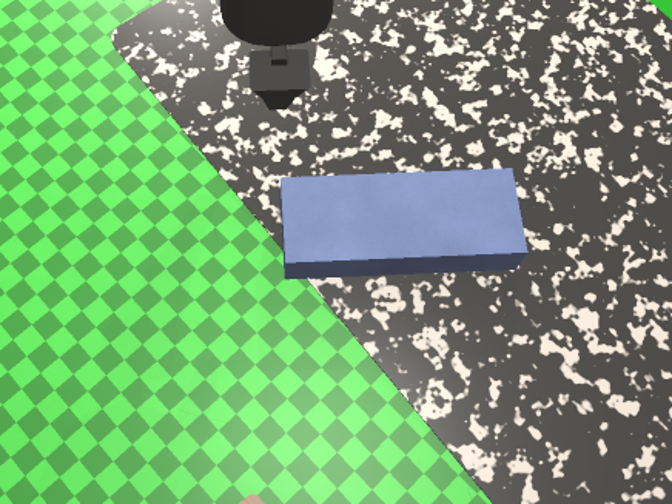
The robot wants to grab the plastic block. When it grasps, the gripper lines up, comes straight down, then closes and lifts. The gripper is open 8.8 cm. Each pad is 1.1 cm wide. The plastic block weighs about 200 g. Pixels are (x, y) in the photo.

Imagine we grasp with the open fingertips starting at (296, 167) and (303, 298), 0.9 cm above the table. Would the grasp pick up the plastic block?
Yes.
